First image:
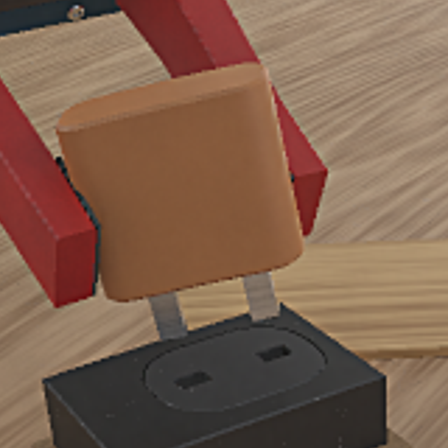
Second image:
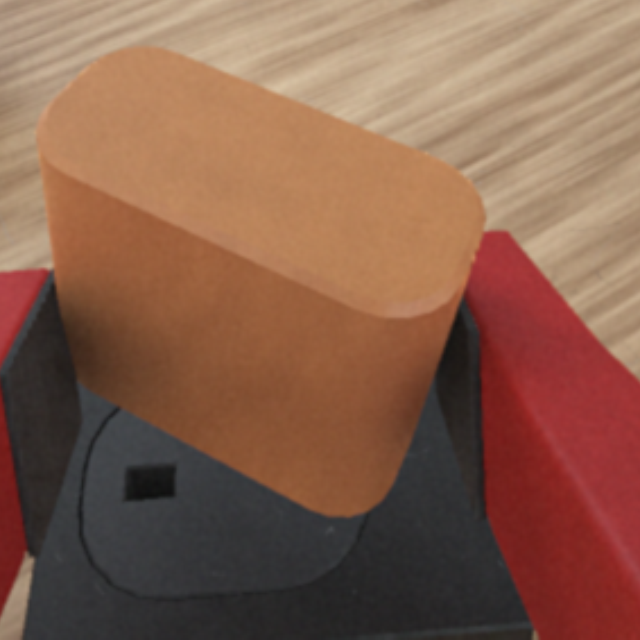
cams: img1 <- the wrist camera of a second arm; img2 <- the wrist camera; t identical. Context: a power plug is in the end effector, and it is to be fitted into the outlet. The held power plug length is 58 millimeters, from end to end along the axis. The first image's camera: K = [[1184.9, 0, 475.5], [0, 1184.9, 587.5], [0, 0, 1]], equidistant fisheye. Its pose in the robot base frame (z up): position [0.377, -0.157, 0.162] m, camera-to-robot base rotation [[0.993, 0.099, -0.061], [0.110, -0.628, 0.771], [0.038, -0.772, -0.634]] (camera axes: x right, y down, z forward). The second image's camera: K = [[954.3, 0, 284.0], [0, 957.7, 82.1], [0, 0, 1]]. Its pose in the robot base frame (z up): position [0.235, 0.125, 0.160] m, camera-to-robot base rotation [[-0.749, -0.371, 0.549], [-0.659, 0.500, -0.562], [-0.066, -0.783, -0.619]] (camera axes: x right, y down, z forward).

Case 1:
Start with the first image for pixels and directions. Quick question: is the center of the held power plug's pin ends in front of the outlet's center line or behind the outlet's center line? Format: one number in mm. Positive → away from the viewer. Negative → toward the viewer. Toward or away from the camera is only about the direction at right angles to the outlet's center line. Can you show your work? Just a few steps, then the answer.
The first image: tip at [220, 326], outlet at [234, 366]
The second image: tip at [232, 440], outlet at [224, 475]
Let g be the gap along the axis, d the offset away from the first image's camera, and s the offset to the right in the first image
s ≈ -2.5 mm
In the first image it looks 9.6 mm out along the axis: 0.88 g + 0.48 d = 9.6
In the second image it looks 4.3 mm out along the axis: 0.5 g - 0.7 d + 0.51 s = 4.3
Solving: g = 11.0 mm, d = -0.1 mm
Final answer: -0.1
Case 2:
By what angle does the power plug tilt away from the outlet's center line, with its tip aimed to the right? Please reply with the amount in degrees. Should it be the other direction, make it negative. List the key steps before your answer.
Tip at [220, 326]
50 mm back along its center line: [168, 126]
If it were straight, that would be at [206, 120]
The difference has a component of 37.9 px to the left
At about 4.67 px/mm, that's 37.9 / 4.67 = 8.1 mm
Its tail end leans asin(8.1 / 50) = 9° that way, so its tip points to the right
Final answer: 9
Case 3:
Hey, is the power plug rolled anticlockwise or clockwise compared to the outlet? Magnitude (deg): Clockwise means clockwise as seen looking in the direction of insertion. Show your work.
Across its tip, its midline runs from [161, 338] to [279, 313]
Matched to the outlet, that would run from [167, 351] to [271, 302]
So it's rolled about 30° clockwise
Final answer: Clockwise, 30 degrees
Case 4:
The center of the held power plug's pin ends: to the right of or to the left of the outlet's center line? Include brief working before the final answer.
Tip at [220, 326], outlet at [234, 366]
Gap along the axis ≈ 11.0 mm
Pushed straight in, it lands at [223, 367]
Its miss has a component of 10.4 px to the left
Scale that way ≈ 4.2 px/mm
Offset = 10.4 / 4.2 = 2.5 mm
Final answer: Left
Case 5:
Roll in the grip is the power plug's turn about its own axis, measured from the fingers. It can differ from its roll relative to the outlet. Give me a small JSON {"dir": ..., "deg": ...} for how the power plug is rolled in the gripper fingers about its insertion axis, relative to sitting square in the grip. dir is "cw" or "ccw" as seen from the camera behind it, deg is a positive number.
{"dir": "cw", "deg": 30}
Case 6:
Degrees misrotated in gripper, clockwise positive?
+30°
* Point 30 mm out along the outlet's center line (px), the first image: [225, 250]
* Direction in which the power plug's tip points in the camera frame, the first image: [0.12, 0.75, 0.65]
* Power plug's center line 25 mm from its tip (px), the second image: [240, 341]
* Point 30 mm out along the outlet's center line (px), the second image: [199, 353]
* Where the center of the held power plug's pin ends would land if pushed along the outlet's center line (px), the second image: [239, 481]
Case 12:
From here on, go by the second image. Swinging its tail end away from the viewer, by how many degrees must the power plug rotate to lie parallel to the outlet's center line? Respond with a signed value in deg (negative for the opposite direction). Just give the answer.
6
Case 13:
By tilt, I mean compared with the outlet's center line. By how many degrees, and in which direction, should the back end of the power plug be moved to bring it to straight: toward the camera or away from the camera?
6°, away from the camera
